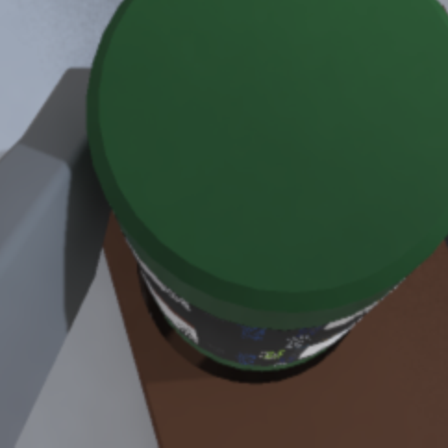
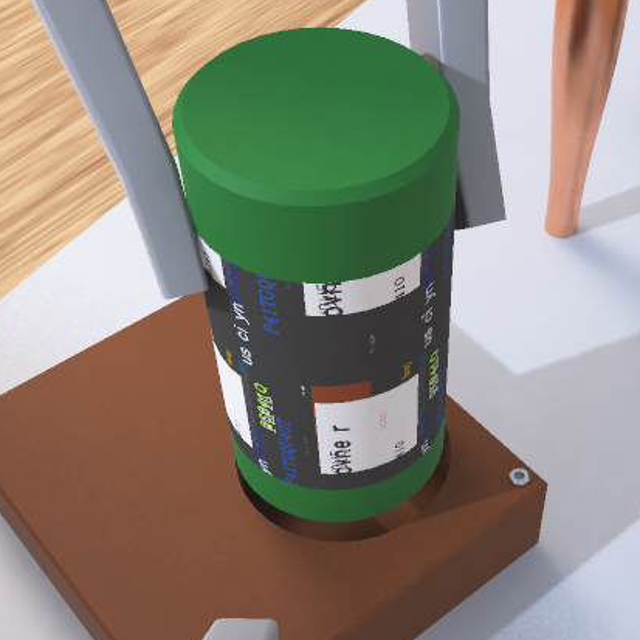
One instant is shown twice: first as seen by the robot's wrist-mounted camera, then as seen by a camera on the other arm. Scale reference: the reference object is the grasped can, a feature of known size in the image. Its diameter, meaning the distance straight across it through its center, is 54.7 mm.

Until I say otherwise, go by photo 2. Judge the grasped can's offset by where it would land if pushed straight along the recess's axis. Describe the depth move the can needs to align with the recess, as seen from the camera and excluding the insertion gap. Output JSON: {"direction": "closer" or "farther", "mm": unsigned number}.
{"direction": "farther", "mm": 1}
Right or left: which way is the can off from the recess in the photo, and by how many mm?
Left, 1 mm
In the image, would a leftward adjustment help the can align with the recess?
No
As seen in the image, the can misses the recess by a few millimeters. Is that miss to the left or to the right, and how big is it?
To the left, 1 mm
